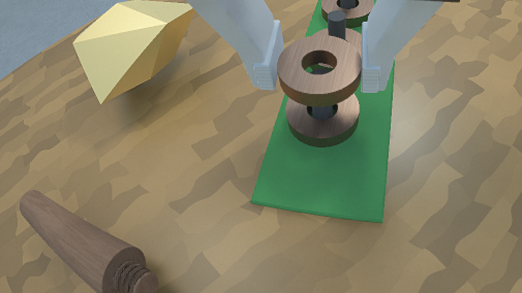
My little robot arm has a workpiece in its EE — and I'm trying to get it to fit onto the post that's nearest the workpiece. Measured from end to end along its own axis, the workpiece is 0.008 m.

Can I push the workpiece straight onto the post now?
Yes. It's lined up and straight, so guide it straight on.

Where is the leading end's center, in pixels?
(320, 75)

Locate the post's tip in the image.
(320, 76)

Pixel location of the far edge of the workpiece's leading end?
(318, 48)

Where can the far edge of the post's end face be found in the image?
(319, 68)

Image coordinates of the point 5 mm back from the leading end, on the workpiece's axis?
(319, 67)

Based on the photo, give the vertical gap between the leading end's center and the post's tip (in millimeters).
0.2 mm

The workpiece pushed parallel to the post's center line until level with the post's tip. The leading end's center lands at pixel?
(320, 75)

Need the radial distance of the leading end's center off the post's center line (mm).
0.3 mm

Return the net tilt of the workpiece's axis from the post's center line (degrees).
0.0 degrees
